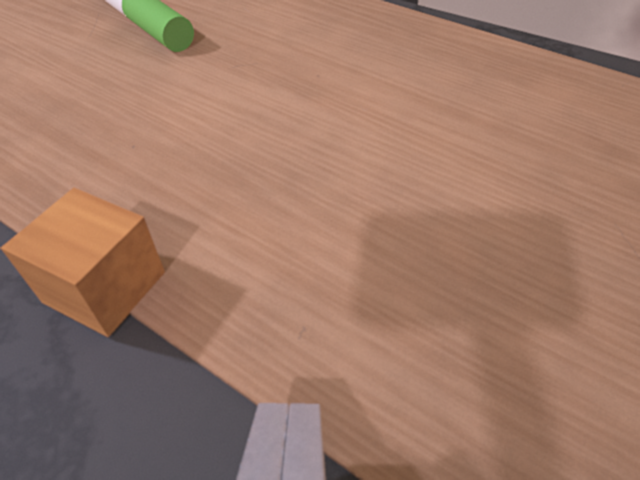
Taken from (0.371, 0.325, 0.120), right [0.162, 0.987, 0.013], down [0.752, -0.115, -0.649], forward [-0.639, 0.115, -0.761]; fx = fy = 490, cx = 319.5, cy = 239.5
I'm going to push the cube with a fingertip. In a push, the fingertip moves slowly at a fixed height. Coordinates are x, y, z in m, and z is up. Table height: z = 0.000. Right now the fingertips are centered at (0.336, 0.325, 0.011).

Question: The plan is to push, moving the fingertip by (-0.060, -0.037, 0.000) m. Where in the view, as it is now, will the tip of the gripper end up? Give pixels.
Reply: (134, 250)

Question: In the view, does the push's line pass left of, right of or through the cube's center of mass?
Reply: Right of it

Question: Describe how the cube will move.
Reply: It slides, and turns counterclockwise by about 25° (seen from above).

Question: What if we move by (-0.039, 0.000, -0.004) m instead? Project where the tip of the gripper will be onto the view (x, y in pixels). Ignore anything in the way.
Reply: (272, 305)

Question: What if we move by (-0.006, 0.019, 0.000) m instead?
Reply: (368, 405)
